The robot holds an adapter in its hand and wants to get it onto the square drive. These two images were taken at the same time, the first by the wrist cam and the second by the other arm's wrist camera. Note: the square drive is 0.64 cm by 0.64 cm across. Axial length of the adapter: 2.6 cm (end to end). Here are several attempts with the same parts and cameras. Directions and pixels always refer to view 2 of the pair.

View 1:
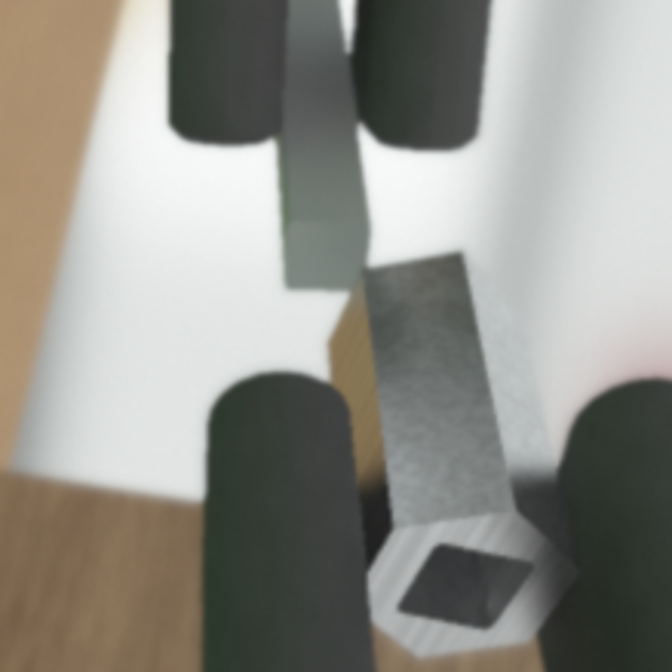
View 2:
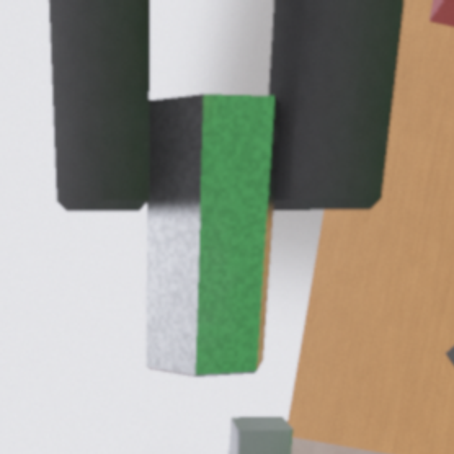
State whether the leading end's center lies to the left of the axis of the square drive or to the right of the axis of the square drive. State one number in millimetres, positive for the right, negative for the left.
-7
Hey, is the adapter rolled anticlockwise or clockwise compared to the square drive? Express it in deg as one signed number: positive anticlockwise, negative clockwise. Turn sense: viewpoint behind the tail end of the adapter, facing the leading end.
-16
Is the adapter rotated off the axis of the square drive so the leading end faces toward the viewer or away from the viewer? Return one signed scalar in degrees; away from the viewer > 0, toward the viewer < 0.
0
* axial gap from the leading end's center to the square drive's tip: 6 mm

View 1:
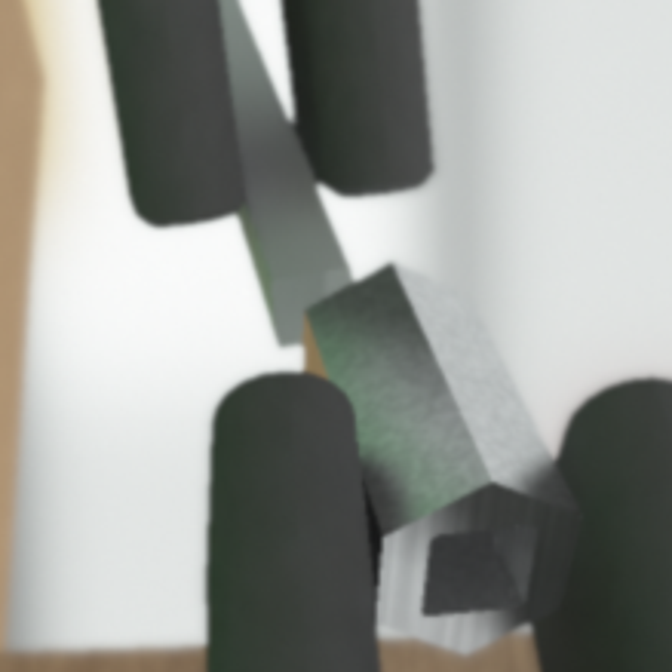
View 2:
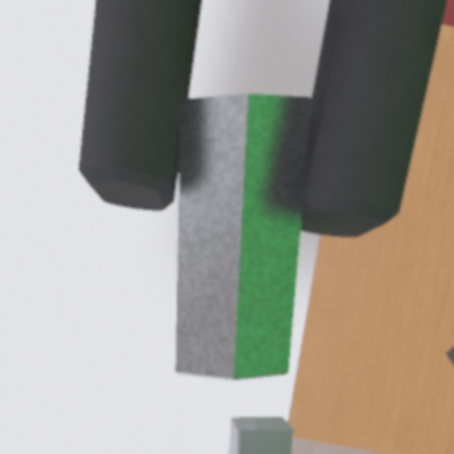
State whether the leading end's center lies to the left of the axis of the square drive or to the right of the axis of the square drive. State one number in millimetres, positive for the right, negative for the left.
-4
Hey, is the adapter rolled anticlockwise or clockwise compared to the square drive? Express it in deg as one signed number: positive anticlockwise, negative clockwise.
-6
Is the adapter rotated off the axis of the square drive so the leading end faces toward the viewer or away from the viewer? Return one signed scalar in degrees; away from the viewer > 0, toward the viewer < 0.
0
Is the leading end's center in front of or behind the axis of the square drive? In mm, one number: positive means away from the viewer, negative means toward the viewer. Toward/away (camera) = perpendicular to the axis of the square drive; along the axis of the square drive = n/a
-1
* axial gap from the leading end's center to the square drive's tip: 6 mm

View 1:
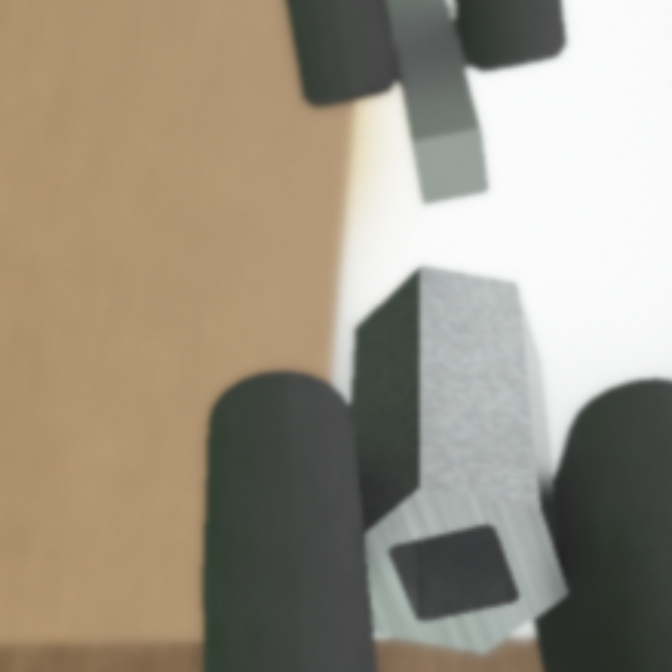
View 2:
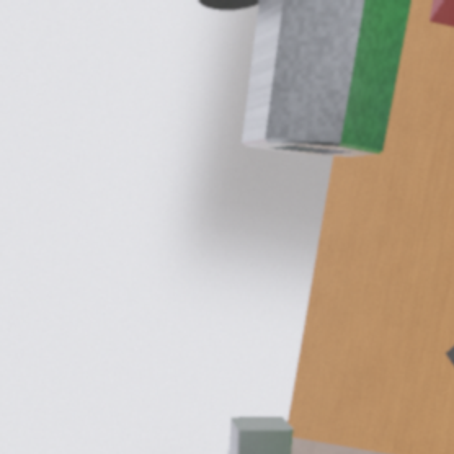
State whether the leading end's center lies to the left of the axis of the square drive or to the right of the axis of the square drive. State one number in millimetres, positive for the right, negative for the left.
3
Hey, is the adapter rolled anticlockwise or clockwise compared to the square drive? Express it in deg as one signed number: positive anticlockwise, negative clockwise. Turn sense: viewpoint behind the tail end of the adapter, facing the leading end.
9
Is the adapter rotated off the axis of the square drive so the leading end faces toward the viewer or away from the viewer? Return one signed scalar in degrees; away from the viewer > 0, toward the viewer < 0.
-1
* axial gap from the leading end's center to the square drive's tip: 28 mm

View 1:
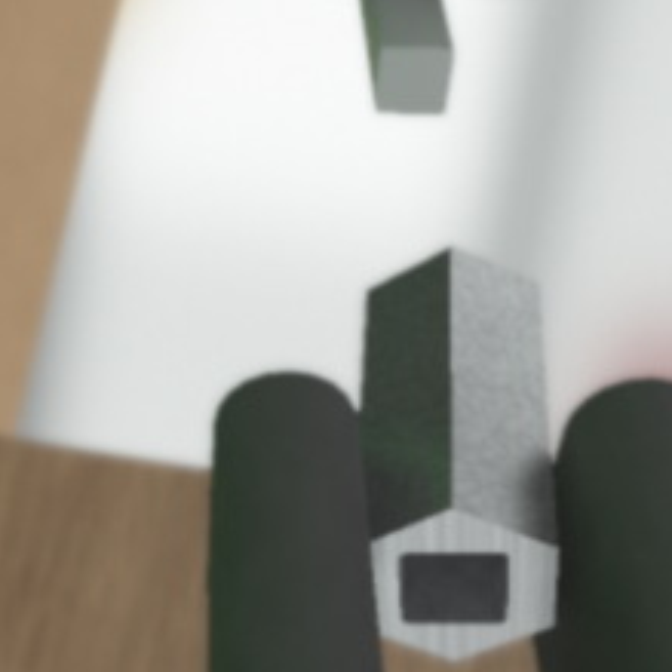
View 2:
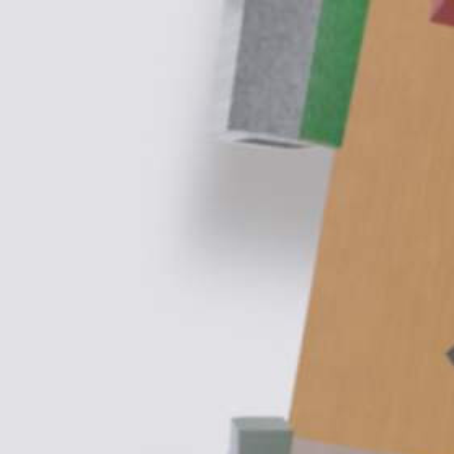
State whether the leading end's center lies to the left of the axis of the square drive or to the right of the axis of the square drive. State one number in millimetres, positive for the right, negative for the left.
-1
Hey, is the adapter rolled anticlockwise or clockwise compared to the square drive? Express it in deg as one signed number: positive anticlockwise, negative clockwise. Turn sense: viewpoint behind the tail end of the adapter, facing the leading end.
9
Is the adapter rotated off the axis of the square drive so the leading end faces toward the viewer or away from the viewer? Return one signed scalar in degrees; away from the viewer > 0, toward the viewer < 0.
-1
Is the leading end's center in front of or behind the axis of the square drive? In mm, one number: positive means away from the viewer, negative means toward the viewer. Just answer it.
2
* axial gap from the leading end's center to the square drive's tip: 29 mm

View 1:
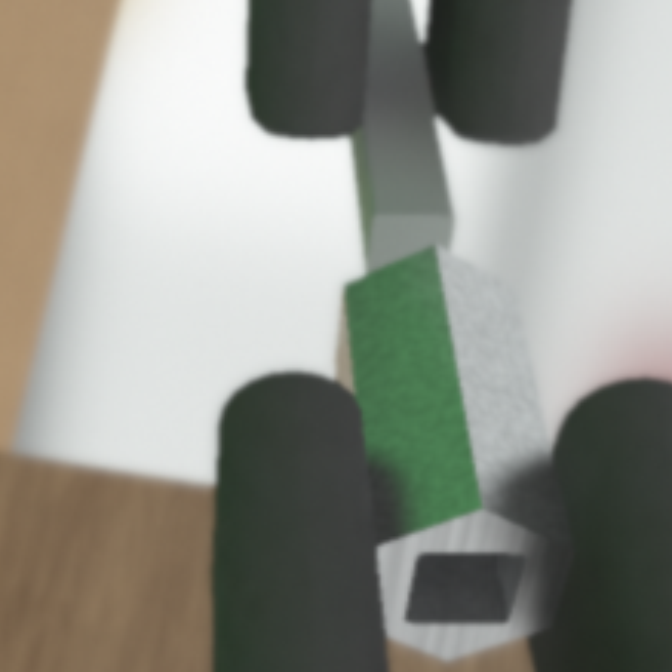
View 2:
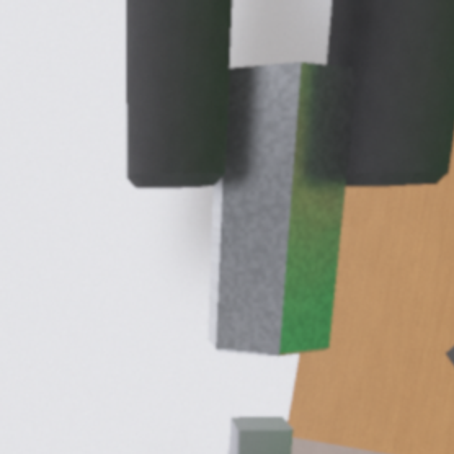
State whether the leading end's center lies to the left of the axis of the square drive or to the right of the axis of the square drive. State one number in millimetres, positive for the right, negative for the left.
0
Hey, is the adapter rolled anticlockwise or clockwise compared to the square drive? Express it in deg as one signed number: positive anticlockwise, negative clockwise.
0
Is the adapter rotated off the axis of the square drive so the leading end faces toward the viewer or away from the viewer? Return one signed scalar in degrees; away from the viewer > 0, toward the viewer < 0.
0
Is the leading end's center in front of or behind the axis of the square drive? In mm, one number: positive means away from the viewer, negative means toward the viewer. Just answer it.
0
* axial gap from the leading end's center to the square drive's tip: 9 mm

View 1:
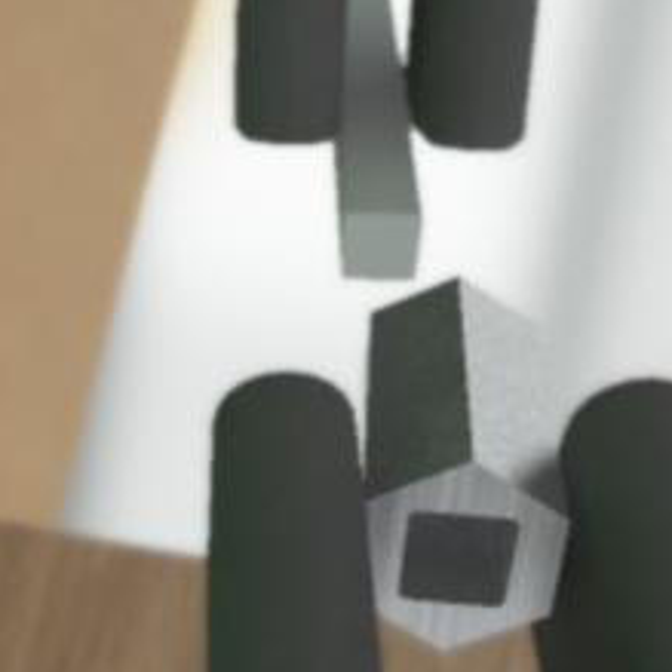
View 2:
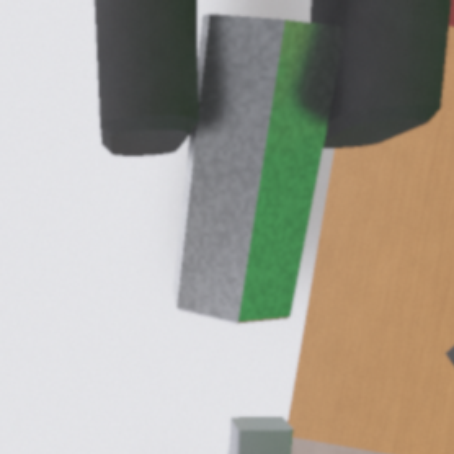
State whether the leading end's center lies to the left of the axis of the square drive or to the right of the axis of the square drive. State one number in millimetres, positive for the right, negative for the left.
-4
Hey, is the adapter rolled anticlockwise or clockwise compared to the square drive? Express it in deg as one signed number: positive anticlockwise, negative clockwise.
-1
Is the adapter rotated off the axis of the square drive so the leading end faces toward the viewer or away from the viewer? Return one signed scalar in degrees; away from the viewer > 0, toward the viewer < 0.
8
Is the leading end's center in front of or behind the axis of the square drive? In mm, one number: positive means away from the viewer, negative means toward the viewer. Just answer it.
0
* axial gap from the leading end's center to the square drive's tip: 13 mm
